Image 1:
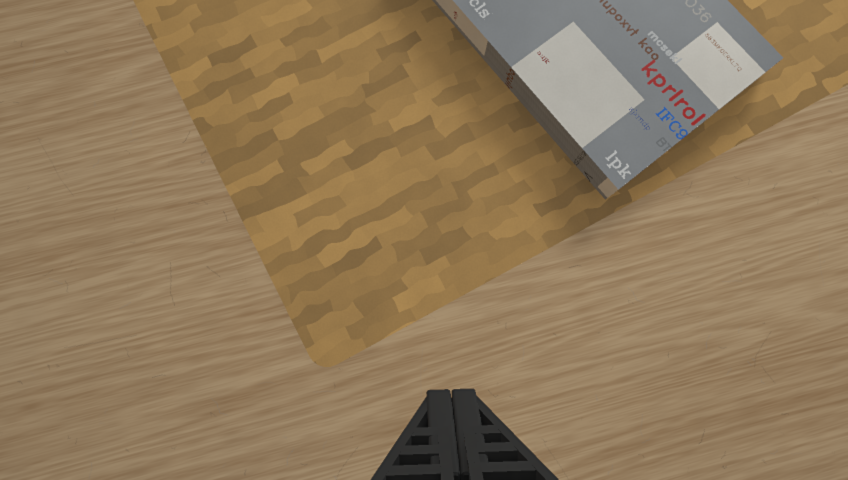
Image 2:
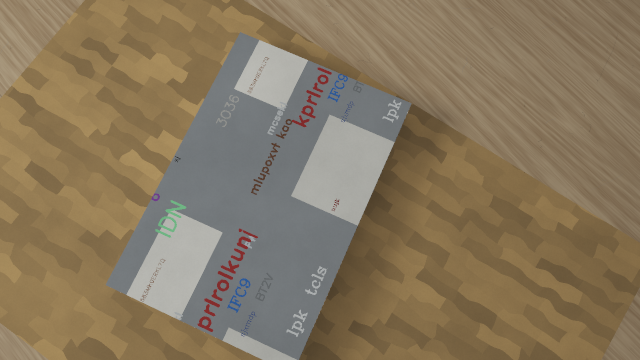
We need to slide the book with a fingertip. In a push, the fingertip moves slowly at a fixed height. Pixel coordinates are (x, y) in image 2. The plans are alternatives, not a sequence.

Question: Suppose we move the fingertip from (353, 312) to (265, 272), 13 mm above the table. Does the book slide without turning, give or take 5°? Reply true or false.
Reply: false

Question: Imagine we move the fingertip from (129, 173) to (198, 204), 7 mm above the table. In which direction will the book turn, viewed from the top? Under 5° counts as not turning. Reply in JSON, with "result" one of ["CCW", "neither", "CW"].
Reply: {"result": "CCW"}

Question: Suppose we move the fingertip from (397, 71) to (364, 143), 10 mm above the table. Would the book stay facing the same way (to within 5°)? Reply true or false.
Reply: false

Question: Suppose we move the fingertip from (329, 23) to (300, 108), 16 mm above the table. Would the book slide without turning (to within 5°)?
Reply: Yes

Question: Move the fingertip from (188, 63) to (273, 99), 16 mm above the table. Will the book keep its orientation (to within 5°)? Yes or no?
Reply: No

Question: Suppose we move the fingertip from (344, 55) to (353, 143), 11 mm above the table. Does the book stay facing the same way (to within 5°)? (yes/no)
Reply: no
